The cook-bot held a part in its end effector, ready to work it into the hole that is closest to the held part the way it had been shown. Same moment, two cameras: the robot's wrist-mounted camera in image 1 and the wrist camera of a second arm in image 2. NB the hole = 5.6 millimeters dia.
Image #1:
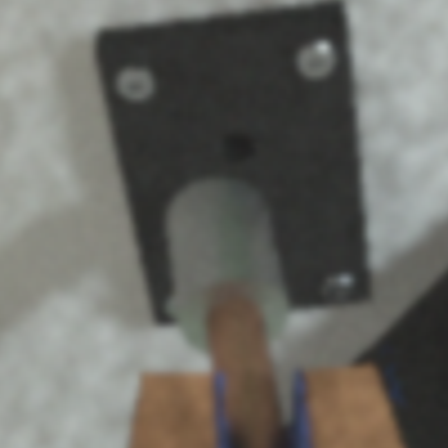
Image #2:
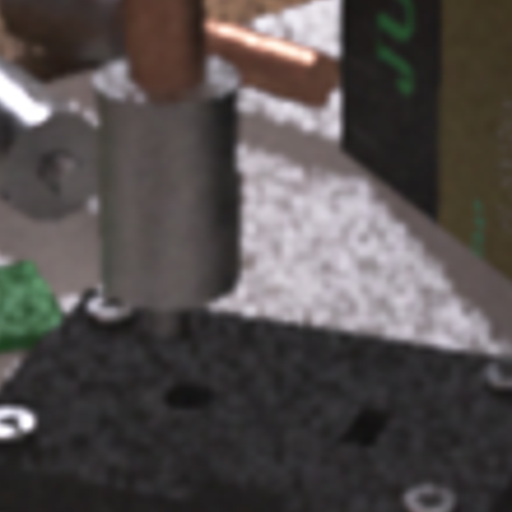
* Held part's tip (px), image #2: (171, 329)
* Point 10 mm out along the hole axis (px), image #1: (241, 188)
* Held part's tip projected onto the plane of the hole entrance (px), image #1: (211, 152)
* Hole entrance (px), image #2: (189, 396)
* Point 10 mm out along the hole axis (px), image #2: (185, 312)
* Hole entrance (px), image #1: (238, 147)
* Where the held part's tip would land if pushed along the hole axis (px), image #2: (176, 415)
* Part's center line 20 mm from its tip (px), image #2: (168, 142)
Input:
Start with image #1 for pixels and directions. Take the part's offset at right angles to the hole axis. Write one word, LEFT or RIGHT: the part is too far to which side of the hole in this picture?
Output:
LEFT
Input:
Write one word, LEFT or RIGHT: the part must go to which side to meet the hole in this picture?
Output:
RIGHT
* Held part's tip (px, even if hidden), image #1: (213, 193)
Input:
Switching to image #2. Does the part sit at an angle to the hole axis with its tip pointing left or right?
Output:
Left
